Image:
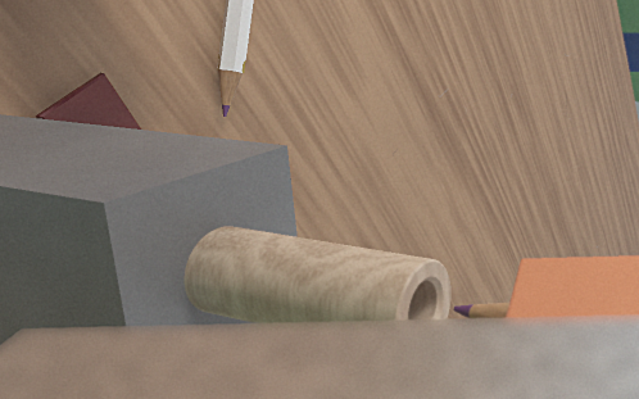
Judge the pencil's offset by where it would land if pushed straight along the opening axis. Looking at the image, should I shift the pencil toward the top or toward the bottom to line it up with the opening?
Shift it toward the bottom of the image.
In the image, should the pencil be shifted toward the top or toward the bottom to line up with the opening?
Toward the bottom
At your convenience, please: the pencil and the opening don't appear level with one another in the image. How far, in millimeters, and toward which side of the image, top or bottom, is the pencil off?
Toward the top, 1 mm
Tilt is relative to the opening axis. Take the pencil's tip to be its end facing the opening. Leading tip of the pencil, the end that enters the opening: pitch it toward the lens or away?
Toward the lens
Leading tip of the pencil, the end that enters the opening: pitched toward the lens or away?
Away
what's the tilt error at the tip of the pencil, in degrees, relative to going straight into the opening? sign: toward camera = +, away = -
-8.4°
